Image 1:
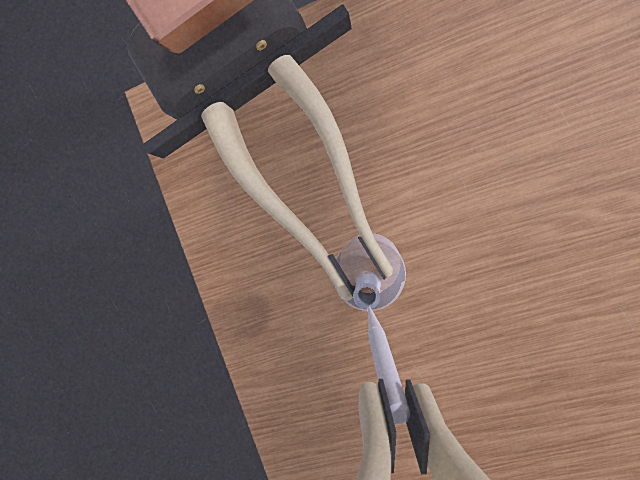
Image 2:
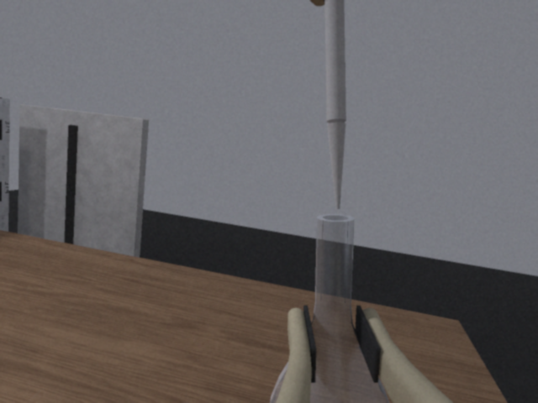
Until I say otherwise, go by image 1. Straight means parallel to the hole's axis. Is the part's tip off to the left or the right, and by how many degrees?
The left, 6°

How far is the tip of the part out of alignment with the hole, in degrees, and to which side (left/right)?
6 degrees, left

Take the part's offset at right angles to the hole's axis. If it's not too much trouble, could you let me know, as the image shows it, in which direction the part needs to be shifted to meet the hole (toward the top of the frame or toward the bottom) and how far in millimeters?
Toward the top of the frame, 4.3 mm

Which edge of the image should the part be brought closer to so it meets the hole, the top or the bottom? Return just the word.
top

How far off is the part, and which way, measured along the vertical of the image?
4.3 mm toward the bottom

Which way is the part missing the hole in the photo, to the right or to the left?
It's missing it to the right.

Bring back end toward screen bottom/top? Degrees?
Toward screen top, 8°
